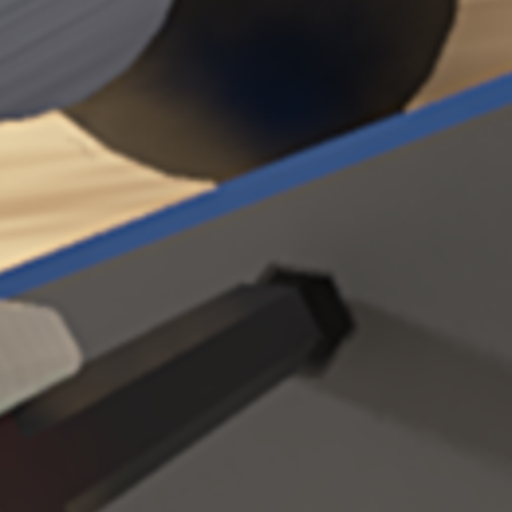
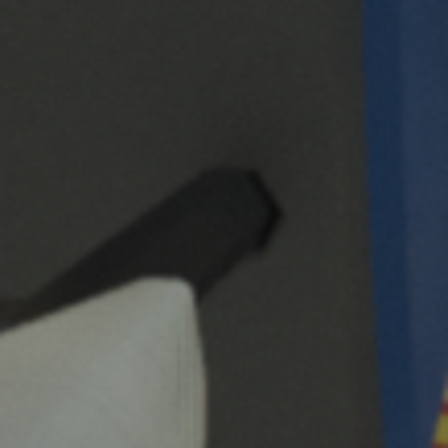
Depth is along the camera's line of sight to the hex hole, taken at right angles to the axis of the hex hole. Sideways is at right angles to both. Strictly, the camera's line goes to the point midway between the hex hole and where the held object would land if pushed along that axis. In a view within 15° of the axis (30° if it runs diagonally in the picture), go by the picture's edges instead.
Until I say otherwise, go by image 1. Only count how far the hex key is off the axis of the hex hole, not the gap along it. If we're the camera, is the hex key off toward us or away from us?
away from us
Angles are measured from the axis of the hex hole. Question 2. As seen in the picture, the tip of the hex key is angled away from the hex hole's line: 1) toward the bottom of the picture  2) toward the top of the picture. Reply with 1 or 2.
2
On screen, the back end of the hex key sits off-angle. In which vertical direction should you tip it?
Up
